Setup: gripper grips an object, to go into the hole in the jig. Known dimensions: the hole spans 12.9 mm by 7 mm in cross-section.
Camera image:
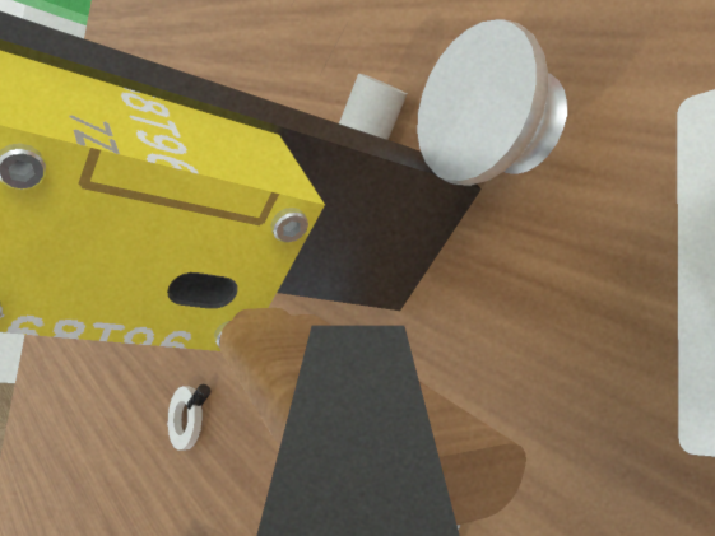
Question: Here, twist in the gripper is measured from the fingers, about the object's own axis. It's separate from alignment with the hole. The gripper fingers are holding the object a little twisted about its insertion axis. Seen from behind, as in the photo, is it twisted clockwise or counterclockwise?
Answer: Clockwise

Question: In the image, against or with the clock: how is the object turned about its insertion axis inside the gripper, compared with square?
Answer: with the clock

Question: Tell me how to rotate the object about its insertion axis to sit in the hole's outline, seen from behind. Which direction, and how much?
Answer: Clockwise, 10 degrees

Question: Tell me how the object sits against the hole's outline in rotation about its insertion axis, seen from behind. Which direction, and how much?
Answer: Counterclockwise, 10 degrees

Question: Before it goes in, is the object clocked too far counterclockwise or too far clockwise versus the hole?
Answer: counterclockwise

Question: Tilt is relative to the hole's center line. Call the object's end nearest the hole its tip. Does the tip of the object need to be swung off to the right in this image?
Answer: Yes.

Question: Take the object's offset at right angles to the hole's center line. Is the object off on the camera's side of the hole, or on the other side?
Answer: the other side

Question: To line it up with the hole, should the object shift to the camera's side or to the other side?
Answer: the camera's side

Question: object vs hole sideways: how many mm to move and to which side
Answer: 7.4 mm, left

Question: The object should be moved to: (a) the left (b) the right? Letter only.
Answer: a

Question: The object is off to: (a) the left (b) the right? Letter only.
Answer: b

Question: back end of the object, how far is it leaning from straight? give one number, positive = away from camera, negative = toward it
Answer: -15°
